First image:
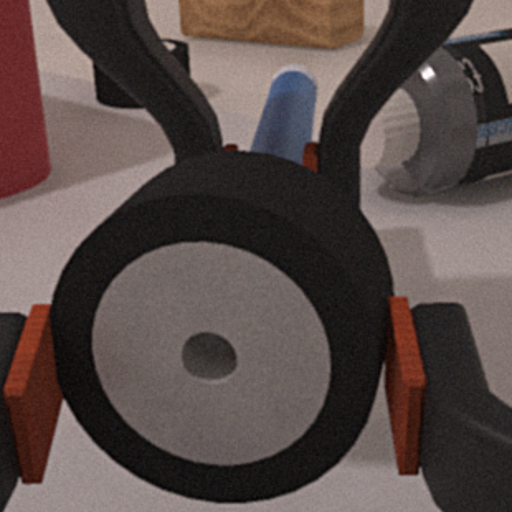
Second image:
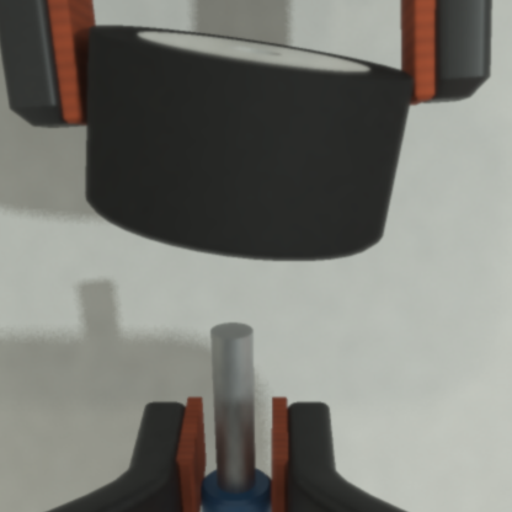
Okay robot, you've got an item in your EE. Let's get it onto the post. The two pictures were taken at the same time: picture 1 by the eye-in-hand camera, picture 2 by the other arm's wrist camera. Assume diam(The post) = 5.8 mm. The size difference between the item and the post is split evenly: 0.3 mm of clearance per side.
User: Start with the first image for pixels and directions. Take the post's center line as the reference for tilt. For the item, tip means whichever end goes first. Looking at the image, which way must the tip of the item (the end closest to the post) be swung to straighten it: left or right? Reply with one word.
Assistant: left

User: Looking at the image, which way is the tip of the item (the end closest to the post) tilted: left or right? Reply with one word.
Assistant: right

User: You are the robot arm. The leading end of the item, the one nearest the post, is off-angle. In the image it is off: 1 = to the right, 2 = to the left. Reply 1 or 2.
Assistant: 1

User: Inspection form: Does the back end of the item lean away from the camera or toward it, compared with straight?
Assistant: The back end leans 2° away from the camera.

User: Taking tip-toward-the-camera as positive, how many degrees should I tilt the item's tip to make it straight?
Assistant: -2 degrees

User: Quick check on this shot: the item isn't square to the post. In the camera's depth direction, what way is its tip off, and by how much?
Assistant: Toward the camera, 2°

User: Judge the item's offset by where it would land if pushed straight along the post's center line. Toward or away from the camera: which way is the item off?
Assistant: Away from the camera

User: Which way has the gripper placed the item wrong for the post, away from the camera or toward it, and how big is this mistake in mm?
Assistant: Away from the camera, 2.3 mm.

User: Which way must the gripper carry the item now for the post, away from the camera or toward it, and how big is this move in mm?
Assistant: Toward the camera, 2.3 mm.
